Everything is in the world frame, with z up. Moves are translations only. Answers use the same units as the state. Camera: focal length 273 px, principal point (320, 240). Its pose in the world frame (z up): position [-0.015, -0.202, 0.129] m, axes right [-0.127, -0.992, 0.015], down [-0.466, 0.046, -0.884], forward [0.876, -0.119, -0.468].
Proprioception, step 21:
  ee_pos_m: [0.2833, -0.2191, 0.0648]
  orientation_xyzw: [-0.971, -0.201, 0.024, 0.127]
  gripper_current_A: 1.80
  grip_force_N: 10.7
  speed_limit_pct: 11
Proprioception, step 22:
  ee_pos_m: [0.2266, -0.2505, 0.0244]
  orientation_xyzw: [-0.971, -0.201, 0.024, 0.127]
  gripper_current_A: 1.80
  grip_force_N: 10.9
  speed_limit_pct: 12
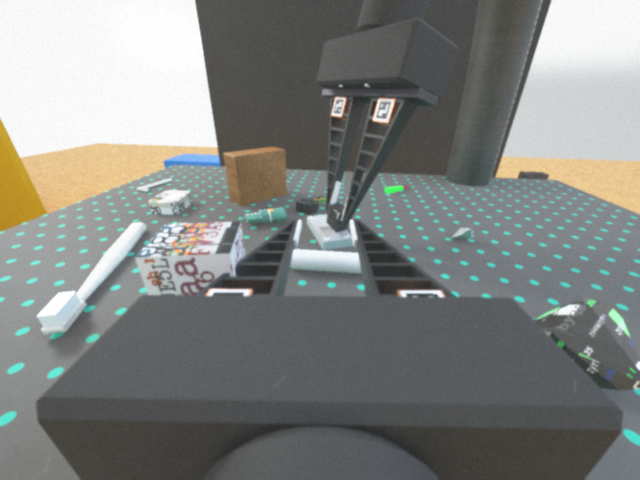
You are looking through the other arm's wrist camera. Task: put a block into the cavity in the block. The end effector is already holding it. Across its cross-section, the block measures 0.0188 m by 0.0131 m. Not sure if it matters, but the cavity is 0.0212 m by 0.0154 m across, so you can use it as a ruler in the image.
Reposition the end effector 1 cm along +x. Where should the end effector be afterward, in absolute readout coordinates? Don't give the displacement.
[0.2366, -0.2505, 0.0244]
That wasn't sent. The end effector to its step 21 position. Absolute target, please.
[0.2833, -0.2191, 0.0648]
